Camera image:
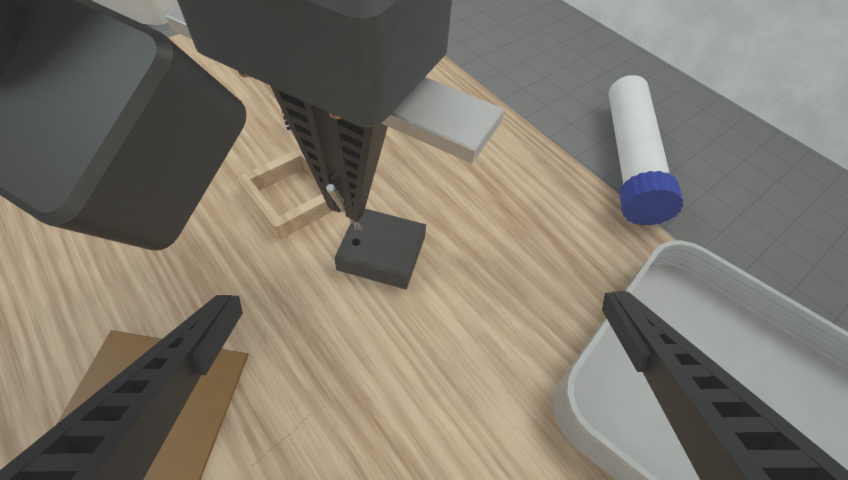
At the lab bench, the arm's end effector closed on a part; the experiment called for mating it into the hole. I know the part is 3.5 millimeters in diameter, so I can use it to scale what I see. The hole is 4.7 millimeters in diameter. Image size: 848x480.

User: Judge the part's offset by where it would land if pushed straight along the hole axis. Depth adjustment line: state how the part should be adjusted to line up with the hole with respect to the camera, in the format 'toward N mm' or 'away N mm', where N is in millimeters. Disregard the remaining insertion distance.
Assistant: toward 1.1 mm

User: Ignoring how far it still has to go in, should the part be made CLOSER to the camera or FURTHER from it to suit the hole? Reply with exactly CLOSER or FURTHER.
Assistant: CLOSER

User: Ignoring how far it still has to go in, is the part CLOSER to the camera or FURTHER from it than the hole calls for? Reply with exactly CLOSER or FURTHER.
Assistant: FURTHER

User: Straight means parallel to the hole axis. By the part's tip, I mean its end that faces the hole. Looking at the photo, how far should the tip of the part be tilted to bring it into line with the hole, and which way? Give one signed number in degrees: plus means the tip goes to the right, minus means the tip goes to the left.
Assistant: -12°

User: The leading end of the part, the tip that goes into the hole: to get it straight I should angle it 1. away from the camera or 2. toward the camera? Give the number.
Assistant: 2

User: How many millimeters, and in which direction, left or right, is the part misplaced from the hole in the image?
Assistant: 2.0 mm, right
